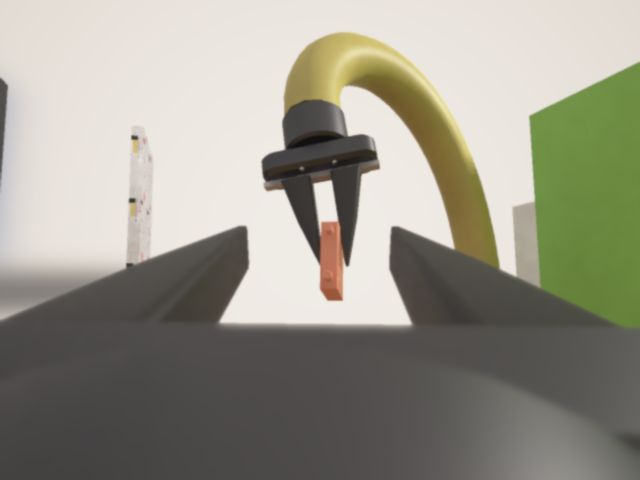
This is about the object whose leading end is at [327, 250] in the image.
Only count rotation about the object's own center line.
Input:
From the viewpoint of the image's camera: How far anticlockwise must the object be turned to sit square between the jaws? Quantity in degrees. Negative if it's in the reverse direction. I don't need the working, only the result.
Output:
9
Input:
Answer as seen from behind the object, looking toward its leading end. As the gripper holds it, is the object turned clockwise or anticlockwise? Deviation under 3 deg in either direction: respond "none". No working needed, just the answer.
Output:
anticlockwise
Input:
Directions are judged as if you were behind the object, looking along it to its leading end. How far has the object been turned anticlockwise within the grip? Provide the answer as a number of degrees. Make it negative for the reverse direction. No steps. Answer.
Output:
9
